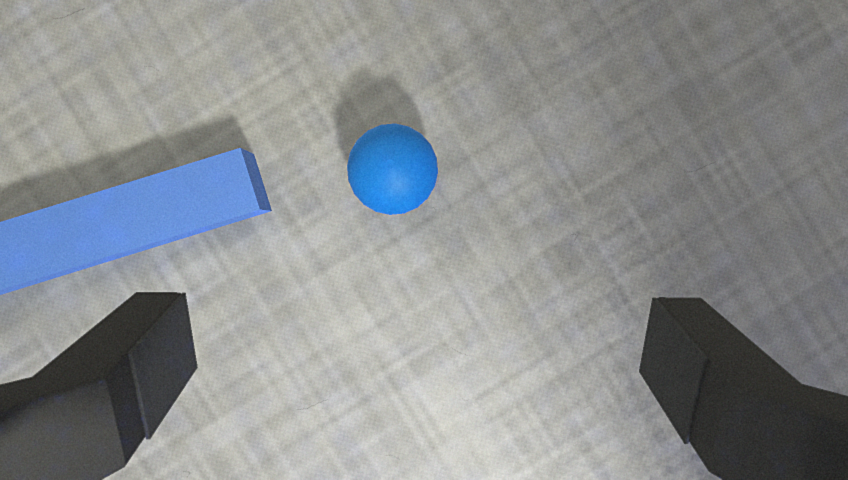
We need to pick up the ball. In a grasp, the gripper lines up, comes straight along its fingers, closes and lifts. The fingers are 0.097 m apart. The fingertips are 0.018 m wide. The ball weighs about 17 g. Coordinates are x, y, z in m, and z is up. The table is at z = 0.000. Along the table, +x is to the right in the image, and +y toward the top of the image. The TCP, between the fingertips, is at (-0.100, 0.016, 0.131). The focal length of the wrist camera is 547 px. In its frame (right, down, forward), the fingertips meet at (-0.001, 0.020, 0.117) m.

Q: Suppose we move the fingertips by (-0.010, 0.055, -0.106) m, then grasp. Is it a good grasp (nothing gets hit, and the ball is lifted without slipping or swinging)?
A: Yes.

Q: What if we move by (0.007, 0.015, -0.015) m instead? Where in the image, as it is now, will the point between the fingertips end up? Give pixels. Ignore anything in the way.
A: (450, 257)

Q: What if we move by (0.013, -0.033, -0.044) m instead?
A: (462, 415)

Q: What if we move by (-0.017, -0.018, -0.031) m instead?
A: (357, 378)

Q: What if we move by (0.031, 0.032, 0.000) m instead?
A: (563, 185)
